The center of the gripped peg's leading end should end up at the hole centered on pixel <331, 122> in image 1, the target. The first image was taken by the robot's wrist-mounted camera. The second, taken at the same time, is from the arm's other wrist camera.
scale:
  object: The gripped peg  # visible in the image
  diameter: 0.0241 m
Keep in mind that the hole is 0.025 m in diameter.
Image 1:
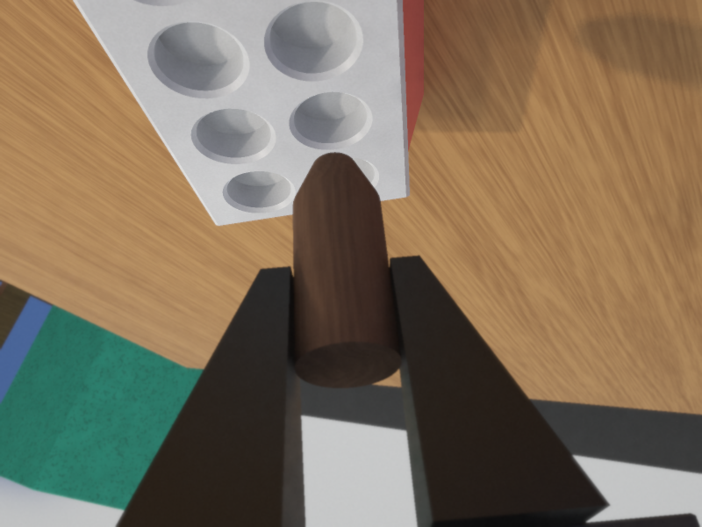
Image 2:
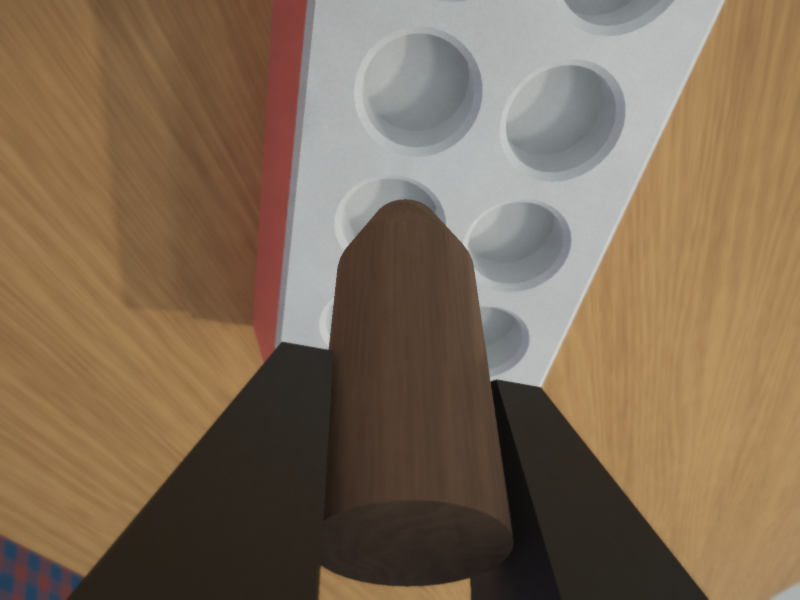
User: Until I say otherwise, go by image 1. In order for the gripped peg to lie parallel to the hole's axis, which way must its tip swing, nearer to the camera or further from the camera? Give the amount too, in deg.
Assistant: 7.7° nearer

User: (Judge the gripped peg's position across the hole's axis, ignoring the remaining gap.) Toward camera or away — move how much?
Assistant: 15.6 mm away from the camera.
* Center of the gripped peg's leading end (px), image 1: (334, 168)
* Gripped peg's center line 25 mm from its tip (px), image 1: (339, 236)
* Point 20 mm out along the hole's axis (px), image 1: (336, 170)
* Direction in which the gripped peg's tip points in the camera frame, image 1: [-0.07, -0.81, 0.58]
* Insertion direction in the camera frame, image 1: [-0.11, -0.88, 0.46]
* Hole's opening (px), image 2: (418, 95)
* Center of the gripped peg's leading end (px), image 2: (404, 226)
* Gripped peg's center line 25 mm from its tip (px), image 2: (406, 320)
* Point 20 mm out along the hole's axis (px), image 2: (422, 128)
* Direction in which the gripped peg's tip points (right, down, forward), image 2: [0.00, -0.70, 0.71]
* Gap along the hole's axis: 31.1 mm
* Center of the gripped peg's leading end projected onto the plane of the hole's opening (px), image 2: (402, 161)
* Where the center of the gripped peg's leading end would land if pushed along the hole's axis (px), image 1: (325, 89)
